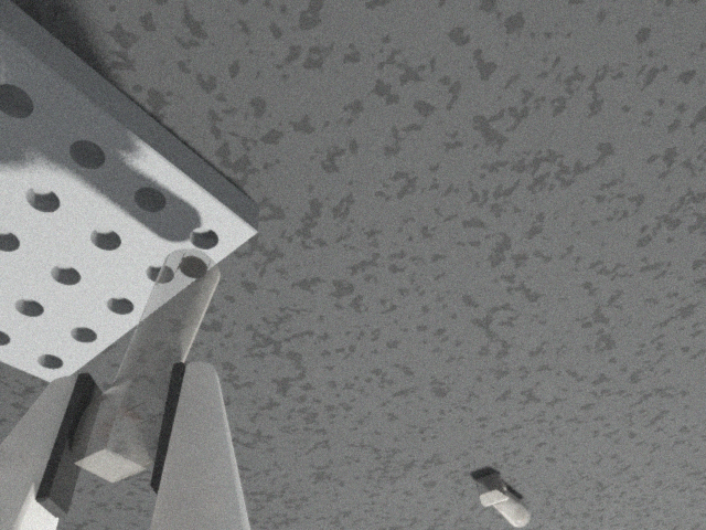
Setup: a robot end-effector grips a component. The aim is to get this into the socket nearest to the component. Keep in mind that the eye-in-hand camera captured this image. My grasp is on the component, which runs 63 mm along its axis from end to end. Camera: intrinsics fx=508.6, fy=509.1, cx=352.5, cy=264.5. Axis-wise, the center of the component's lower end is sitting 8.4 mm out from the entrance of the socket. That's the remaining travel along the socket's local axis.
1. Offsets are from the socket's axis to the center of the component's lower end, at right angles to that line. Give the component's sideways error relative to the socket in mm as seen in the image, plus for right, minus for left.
-0.9 mm
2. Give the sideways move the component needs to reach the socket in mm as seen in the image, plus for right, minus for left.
+0.9 mm
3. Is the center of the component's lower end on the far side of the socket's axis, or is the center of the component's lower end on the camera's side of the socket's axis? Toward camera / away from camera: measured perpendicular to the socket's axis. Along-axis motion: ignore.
Far side
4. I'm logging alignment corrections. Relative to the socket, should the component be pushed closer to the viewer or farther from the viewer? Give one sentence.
It should be pushed closer to the viewer.
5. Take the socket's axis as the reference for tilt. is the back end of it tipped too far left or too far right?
left
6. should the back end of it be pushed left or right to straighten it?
right
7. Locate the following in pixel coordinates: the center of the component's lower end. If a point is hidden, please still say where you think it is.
(196, 259)
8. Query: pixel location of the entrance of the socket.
(204, 238)
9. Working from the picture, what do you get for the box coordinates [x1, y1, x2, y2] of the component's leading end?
[183, 248, 210, 269]
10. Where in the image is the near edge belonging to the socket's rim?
(206, 227)
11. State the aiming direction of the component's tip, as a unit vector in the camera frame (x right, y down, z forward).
[0.03, -0.64, 0.76]
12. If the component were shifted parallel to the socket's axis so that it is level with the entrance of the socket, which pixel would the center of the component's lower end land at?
(200, 240)
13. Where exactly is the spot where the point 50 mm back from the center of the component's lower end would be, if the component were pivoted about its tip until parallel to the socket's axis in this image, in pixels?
(166, 410)
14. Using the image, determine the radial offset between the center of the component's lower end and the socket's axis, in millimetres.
1.4 mm
